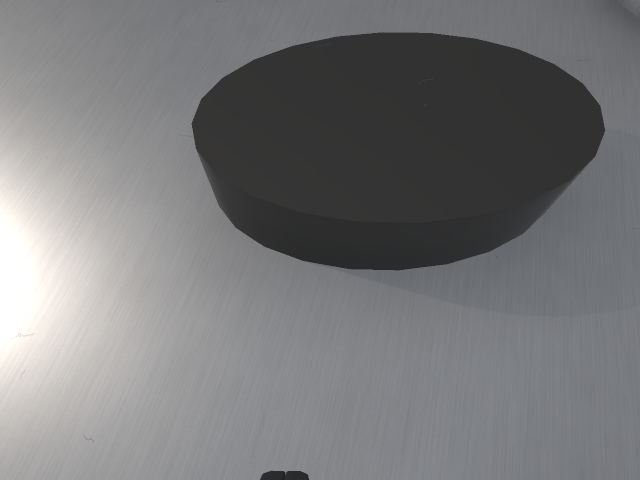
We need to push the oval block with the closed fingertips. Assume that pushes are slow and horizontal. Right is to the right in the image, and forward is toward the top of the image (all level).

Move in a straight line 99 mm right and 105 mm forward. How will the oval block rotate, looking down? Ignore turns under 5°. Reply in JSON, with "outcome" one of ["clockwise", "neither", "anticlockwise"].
{"outcome": "anticlockwise"}
